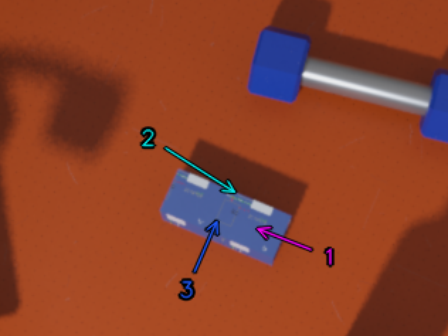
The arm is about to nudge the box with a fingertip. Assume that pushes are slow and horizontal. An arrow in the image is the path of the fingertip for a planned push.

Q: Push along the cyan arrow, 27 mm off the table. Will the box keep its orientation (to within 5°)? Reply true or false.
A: true
